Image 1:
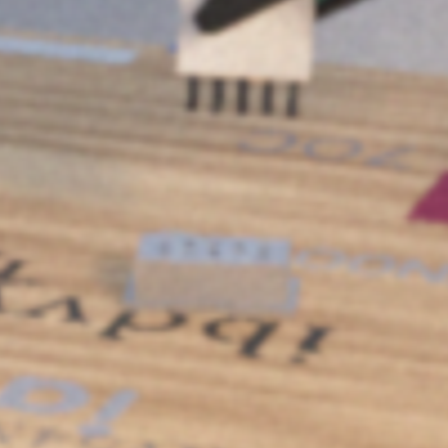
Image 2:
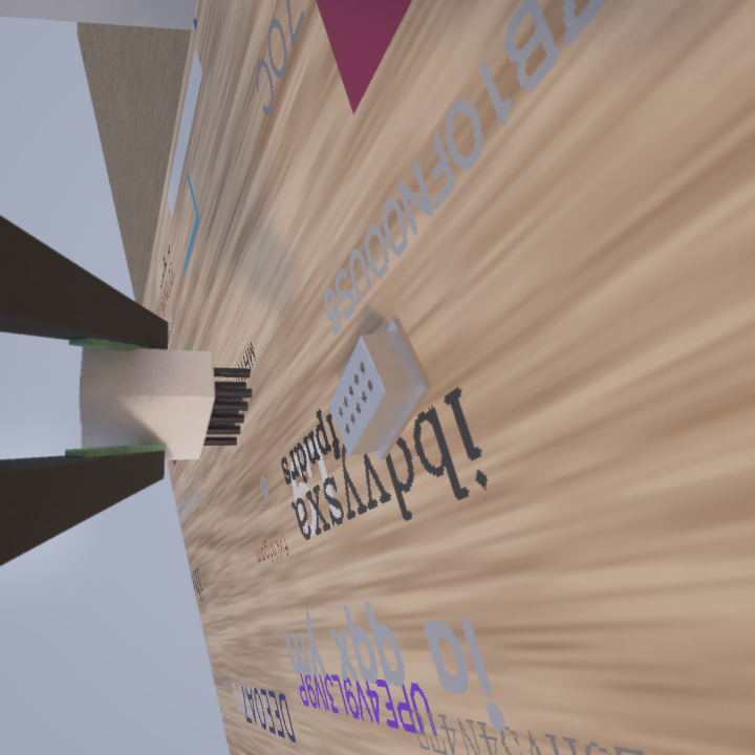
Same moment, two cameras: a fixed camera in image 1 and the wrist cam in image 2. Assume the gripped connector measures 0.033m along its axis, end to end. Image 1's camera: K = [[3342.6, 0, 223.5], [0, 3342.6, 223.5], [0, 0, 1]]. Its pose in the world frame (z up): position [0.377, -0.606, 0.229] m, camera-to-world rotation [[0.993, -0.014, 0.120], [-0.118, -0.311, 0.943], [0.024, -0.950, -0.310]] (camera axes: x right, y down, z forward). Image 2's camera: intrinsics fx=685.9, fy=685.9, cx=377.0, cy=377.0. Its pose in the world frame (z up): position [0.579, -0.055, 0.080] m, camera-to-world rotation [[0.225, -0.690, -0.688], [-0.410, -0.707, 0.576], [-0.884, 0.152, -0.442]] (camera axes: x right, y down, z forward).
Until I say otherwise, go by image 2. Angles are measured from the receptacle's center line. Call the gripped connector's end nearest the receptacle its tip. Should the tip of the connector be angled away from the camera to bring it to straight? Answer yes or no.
yes
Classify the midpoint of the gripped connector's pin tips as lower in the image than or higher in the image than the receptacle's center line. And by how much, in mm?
higher, 3 mm
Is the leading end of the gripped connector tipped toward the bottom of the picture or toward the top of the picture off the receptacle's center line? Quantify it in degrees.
down, 11 deg
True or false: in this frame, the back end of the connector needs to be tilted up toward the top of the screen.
False
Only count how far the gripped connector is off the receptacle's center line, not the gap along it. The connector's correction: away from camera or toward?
Away from the camera.
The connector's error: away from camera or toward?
Toward the camera.
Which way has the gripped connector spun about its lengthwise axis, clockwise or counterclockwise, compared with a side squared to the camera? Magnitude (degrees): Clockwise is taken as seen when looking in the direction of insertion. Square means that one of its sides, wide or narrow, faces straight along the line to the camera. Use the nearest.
counterclockwise, 32 deg
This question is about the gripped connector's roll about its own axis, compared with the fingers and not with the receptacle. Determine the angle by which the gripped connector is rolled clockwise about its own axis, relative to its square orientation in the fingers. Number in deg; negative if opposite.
-32
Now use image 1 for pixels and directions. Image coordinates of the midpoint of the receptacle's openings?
(214, 248)
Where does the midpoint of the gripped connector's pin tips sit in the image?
(241, 114)
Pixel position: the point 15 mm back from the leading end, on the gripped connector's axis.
(246, 40)
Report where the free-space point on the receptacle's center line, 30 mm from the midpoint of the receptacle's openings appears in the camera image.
(217, 108)
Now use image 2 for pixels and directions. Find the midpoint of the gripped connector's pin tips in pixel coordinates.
(242, 408)
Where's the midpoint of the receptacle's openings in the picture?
(353, 399)
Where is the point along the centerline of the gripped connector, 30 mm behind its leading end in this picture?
(96, 406)
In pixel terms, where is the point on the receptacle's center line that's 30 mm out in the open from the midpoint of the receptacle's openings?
(235, 421)
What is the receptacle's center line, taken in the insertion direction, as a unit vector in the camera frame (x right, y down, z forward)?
[0.88, -0.15, 0.44]
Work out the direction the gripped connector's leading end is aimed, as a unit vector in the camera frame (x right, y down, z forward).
[0.93, 0.03, 0.36]
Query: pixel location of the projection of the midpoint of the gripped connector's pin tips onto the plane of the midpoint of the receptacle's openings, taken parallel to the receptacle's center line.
(359, 387)
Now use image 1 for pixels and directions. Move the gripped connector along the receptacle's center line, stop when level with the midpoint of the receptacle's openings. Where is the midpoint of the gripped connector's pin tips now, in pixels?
(238, 249)
